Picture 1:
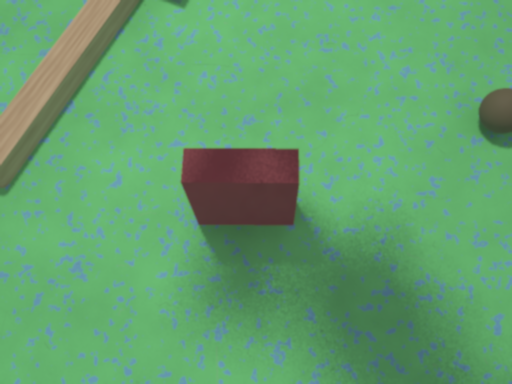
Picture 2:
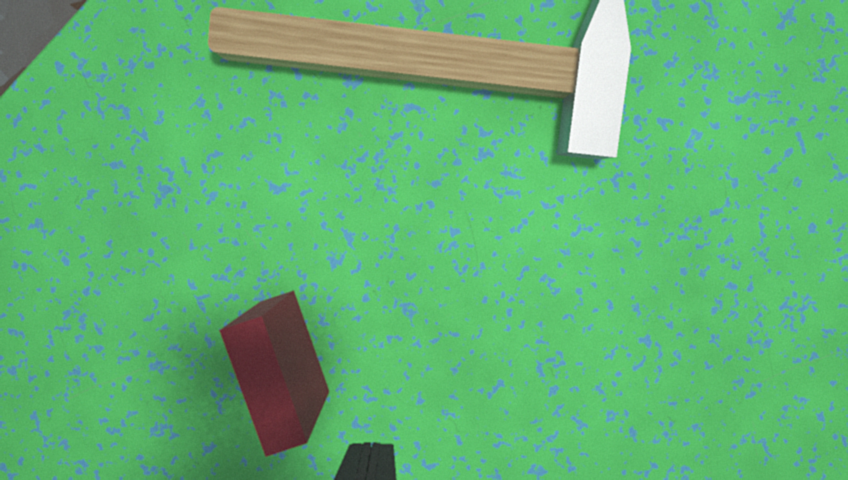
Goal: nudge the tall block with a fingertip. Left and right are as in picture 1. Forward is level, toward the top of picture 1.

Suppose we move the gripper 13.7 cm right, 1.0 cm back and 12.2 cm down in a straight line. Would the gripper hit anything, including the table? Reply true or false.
false
